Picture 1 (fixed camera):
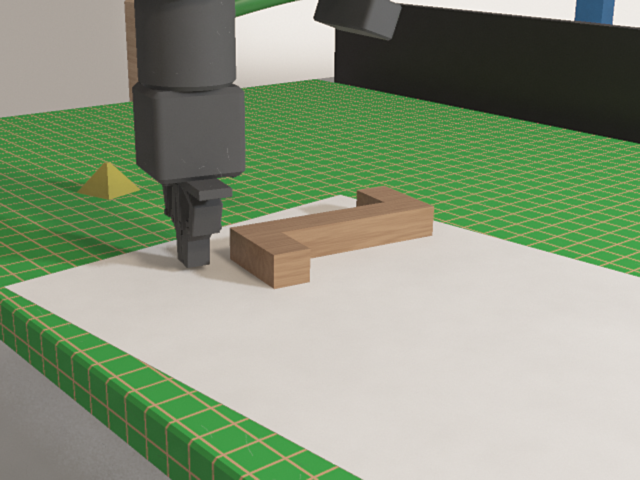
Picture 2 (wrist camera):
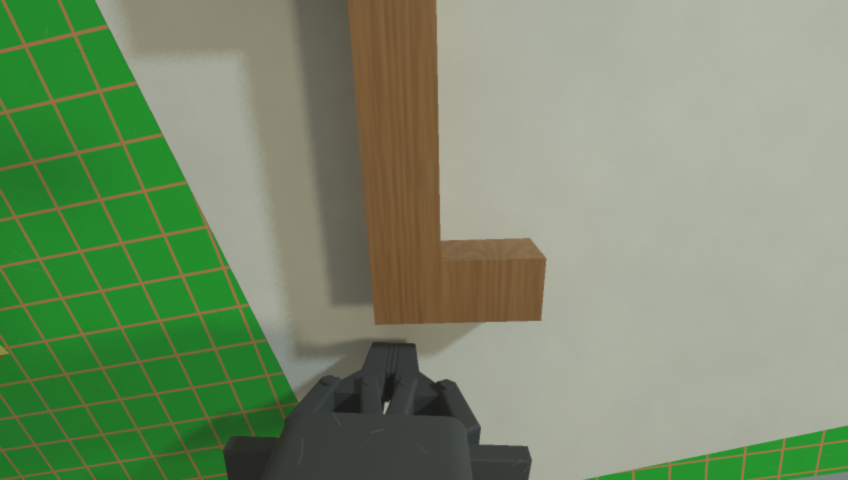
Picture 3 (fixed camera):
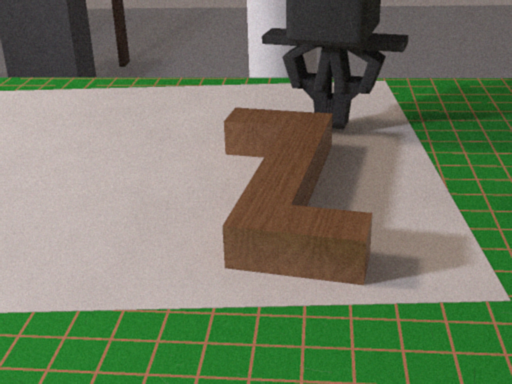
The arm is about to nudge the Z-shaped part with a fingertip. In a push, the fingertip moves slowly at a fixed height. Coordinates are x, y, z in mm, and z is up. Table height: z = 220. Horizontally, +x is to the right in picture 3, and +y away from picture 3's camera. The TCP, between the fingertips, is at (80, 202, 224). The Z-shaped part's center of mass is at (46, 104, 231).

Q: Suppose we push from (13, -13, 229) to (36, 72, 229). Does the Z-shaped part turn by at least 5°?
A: No.
